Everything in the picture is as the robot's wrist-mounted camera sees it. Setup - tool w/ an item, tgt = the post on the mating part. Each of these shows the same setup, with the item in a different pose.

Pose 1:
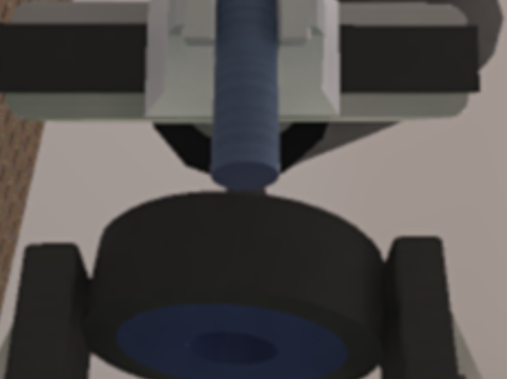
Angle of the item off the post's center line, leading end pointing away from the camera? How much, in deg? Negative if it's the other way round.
4
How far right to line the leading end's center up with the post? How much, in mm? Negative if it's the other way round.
0.2
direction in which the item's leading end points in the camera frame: [0.04, -0.75, 0.67]

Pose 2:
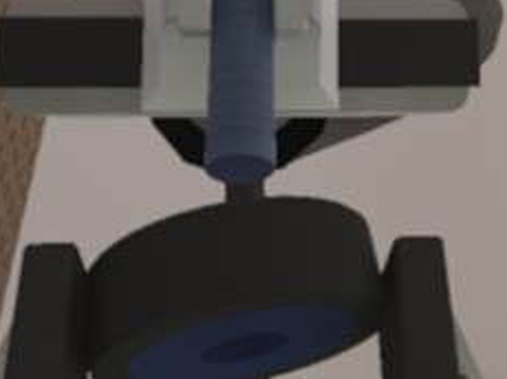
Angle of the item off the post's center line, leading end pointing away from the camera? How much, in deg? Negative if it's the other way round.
0
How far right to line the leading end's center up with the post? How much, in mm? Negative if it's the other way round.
1.2
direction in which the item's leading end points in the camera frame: [-0.22, -0.79, 0.58]

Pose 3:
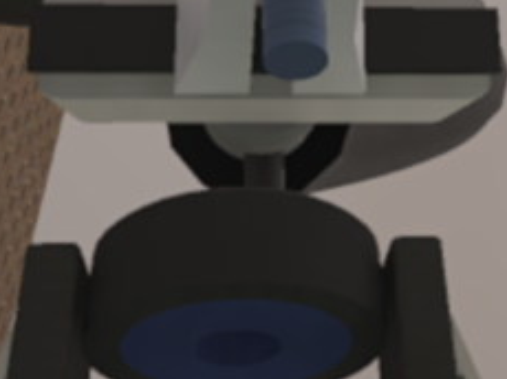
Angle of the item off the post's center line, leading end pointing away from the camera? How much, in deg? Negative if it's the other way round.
0
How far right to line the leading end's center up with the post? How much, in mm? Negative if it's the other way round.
8.4
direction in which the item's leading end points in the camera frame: [-0.06, -0.72, 0.69]

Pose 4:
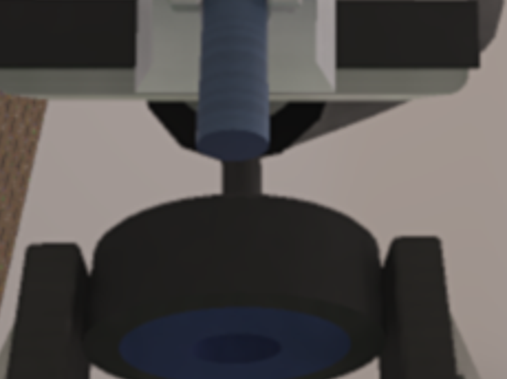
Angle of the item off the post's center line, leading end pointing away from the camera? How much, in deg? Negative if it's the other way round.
4
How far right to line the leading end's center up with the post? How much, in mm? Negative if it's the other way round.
-1.0
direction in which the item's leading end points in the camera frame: [-0.05, -0.76, 0.65]

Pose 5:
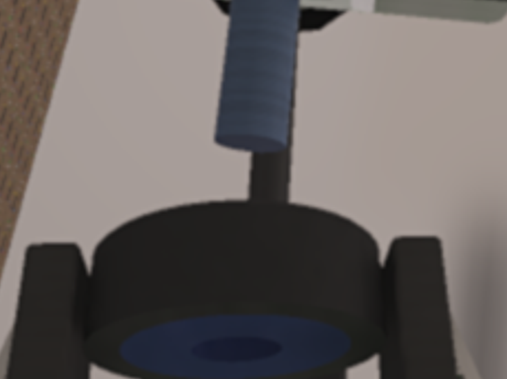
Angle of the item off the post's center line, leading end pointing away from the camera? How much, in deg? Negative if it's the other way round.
13
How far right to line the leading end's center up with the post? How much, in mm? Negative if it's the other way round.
-0.1
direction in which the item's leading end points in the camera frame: [-0.05, -0.79, 0.61]

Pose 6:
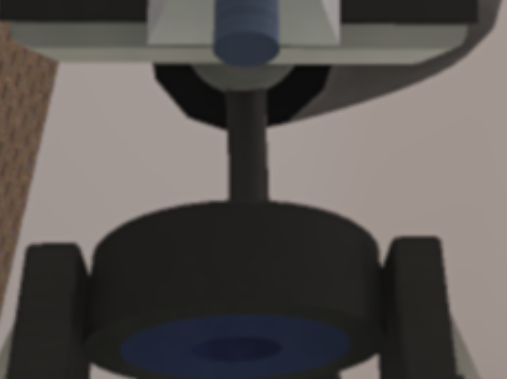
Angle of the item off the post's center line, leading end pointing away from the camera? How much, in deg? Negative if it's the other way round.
0
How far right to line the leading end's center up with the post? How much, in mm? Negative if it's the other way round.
0.8
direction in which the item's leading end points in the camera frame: [-0.05, -0.79, 0.61]

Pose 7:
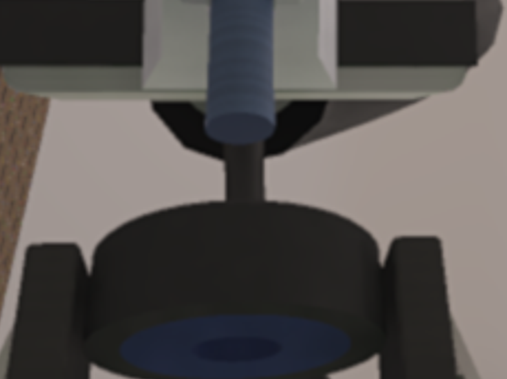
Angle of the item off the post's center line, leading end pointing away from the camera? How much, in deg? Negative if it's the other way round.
0
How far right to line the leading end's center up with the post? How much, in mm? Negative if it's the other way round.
0.0
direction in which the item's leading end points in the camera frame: [-0.05, -0.79, 0.61]

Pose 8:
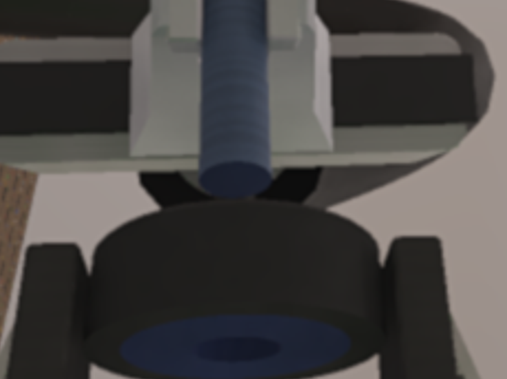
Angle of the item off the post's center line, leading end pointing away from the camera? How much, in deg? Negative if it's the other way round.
-5
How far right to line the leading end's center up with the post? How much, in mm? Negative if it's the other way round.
-0.3
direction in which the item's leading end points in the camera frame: [-0.05, -0.79, 0.61]
